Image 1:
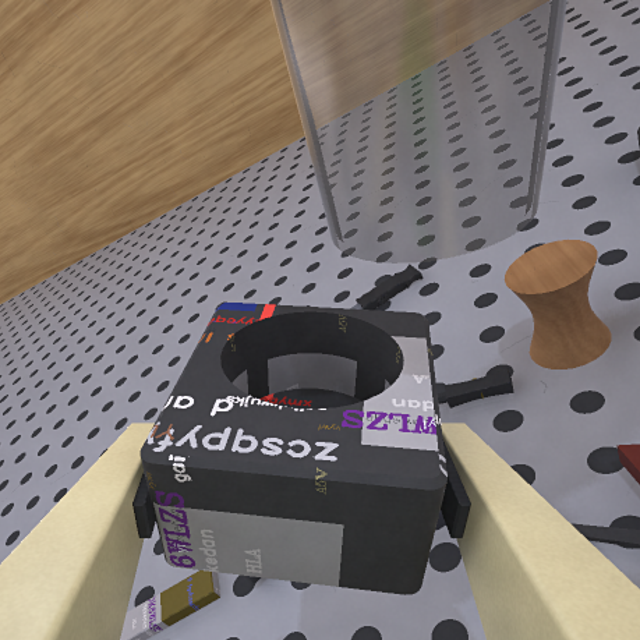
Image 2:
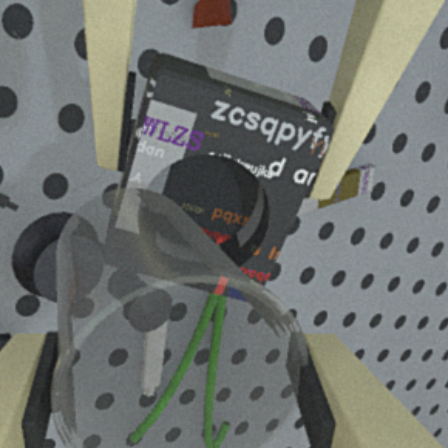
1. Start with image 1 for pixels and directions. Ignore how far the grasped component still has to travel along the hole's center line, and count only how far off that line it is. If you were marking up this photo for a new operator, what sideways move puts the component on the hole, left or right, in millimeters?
Left, 22.1 mm

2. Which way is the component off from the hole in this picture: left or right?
right

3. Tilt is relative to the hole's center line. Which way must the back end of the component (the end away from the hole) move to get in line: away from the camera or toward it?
Away from the camera

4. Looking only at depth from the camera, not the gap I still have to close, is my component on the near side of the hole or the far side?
It's on the far side.

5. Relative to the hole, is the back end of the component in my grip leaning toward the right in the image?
No
